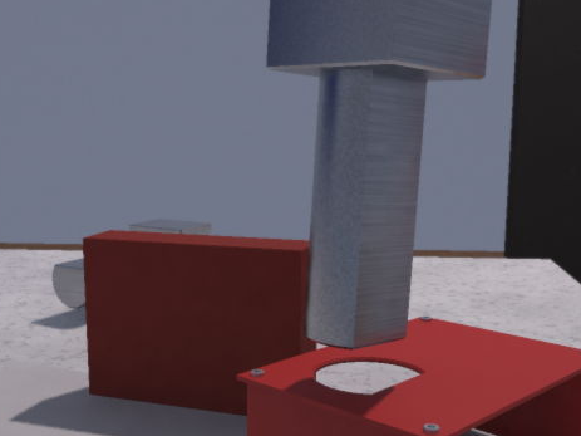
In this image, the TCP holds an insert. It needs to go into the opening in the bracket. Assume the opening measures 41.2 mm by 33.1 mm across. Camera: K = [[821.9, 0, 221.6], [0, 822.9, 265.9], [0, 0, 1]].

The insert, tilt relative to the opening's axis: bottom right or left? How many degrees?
Left, 3 deg

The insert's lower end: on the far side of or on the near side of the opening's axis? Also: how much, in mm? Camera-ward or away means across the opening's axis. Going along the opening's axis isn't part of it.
Near side, 12 mm

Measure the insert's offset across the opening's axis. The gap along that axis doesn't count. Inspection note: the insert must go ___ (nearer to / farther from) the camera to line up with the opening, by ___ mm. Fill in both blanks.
Farther from, 12 mm

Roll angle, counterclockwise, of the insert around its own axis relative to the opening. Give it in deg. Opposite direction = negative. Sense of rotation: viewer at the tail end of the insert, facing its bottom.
0

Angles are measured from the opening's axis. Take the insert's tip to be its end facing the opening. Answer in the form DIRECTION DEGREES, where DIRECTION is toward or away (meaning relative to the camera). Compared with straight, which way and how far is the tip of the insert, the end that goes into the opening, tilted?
toward 4

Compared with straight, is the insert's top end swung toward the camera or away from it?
The top end is swung away from the camera.

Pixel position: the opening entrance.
(369, 374)

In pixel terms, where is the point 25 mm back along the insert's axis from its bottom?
(361, 269)

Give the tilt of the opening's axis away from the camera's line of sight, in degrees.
72 deg

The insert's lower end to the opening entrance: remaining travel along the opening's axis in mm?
17 mm

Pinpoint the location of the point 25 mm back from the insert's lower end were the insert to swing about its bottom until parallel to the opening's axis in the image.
(357, 269)

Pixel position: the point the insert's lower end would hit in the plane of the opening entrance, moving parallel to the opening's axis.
(355, 384)

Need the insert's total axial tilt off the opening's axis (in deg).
5 deg
